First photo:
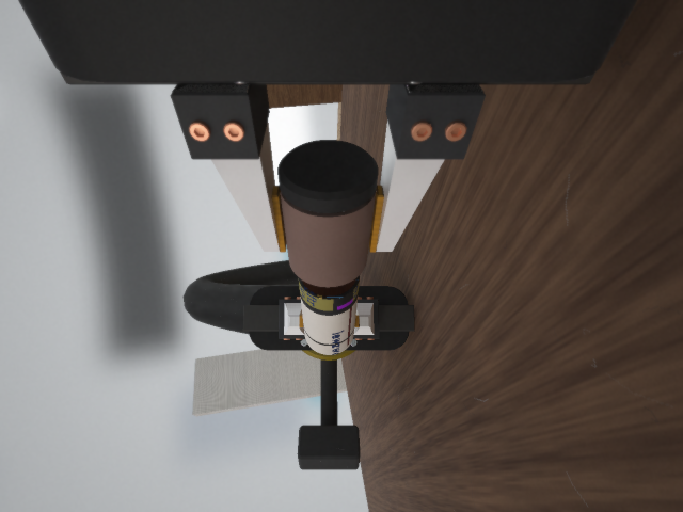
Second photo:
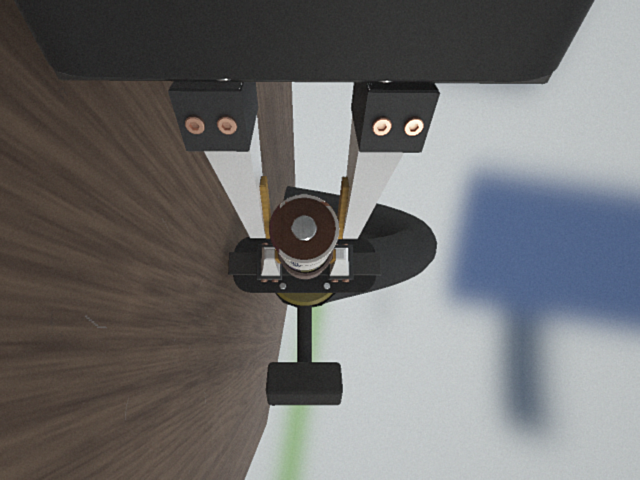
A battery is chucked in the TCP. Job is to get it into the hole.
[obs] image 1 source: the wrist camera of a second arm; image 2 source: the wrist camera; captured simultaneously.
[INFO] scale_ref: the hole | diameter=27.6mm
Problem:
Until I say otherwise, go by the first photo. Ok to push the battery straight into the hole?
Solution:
Yes. It's lined up and straight, so push it straight in.
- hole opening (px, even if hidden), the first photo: [327, 256]
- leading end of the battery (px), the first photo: [329, 273]
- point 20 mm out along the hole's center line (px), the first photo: [327, 286]
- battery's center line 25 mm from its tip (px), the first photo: [329, 306]
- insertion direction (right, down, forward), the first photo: [0.00, -0.66, -0.75]
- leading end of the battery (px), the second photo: [304, 246]
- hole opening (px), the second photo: [305, 248]
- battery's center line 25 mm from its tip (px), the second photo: [304, 238]
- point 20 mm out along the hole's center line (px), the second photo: [305, 242]
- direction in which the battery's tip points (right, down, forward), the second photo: [-0.01, 0.16, 0.99]
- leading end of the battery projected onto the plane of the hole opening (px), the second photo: [304, 249]
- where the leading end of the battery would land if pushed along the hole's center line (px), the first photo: [329, 257]
